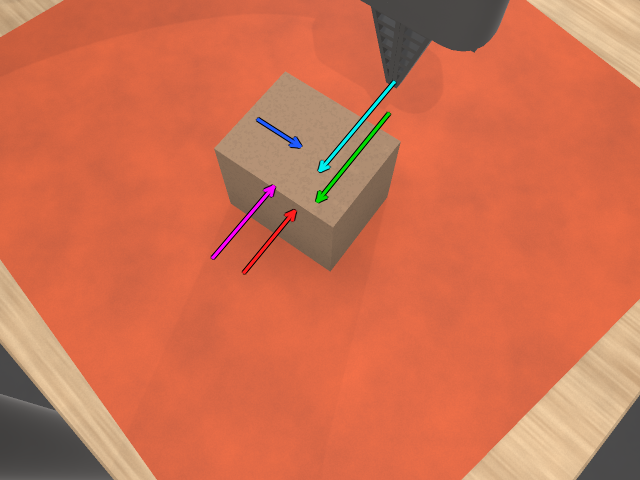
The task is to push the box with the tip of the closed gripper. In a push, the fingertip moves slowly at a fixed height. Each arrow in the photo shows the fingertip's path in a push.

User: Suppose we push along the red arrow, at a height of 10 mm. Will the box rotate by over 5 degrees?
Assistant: No

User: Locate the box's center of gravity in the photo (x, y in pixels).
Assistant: [308, 175]
